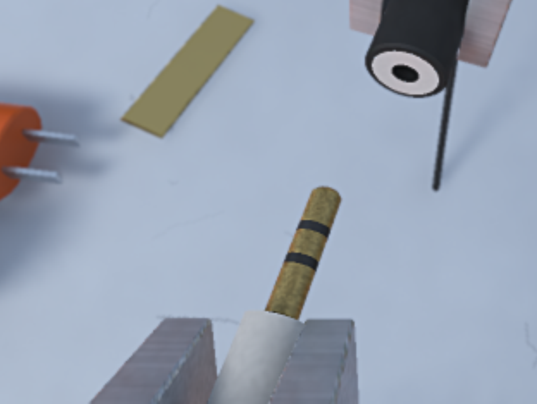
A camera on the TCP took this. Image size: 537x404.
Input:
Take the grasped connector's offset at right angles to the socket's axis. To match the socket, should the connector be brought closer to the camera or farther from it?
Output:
Farther
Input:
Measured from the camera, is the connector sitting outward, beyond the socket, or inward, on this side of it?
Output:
Inward
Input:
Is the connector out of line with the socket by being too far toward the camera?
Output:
Yes
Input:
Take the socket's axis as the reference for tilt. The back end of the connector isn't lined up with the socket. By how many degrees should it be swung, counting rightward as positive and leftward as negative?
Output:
-1.6°
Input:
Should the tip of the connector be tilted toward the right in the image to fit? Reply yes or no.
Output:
yes
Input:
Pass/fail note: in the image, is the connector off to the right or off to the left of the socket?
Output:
Off to the left
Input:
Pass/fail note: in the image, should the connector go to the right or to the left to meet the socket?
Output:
To the right
